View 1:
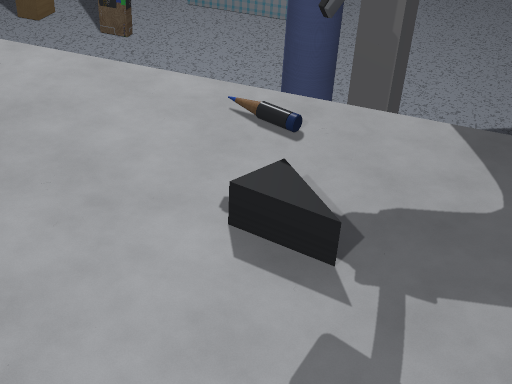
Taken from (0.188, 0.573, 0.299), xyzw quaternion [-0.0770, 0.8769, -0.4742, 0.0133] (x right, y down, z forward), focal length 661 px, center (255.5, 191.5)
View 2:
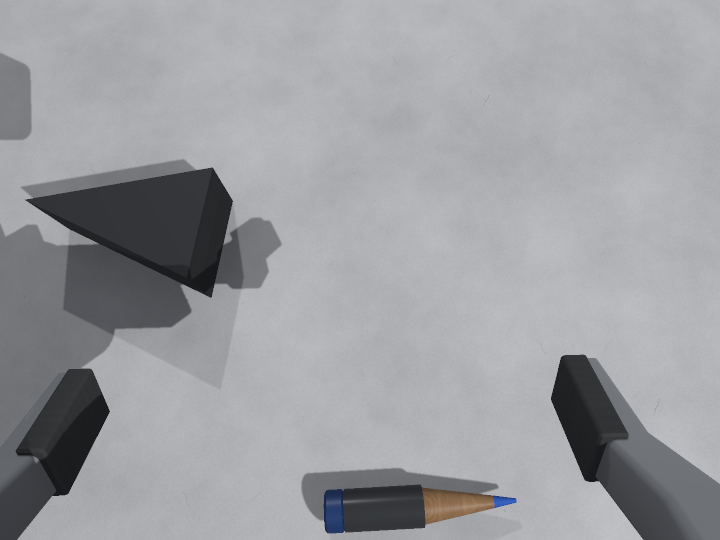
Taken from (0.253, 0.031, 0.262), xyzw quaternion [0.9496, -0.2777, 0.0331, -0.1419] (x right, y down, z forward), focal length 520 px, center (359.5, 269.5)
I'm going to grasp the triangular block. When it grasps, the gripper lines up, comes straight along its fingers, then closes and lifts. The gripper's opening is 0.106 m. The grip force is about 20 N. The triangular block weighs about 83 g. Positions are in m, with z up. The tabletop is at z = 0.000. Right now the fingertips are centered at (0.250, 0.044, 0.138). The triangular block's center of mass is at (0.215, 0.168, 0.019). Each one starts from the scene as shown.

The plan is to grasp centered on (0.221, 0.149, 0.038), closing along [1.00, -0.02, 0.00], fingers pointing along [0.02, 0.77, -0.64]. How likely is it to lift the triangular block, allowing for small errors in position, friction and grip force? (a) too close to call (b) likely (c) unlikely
c

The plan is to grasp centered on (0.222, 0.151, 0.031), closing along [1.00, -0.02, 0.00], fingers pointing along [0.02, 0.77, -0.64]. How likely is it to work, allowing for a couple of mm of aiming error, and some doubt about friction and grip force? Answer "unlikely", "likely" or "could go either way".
could go either way
